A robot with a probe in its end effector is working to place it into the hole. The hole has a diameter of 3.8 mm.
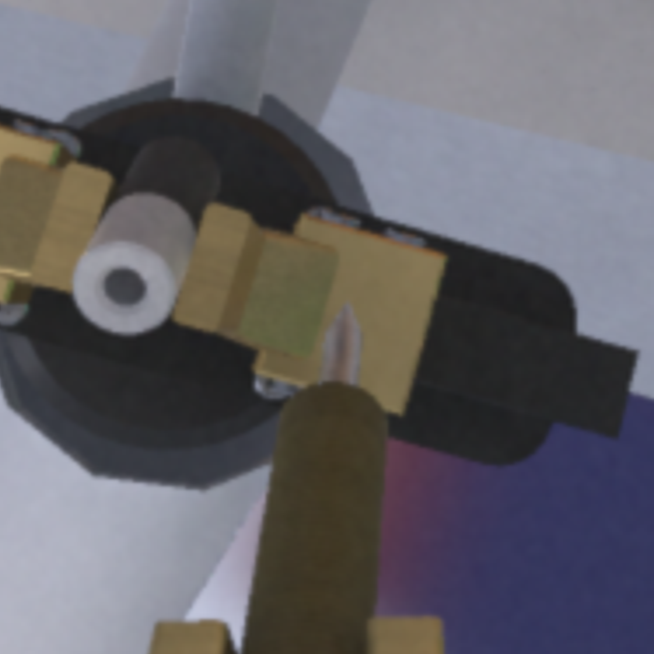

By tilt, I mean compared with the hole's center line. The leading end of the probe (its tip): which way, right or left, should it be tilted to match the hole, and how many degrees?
Right, 2°
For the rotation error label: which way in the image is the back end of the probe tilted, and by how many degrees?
Right, 2°
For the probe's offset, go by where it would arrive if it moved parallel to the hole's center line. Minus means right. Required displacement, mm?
18.5 mm
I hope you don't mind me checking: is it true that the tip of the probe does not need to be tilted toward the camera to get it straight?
Yes
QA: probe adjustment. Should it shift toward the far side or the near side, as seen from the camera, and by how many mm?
Far side, 8.0 mm
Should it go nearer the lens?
No
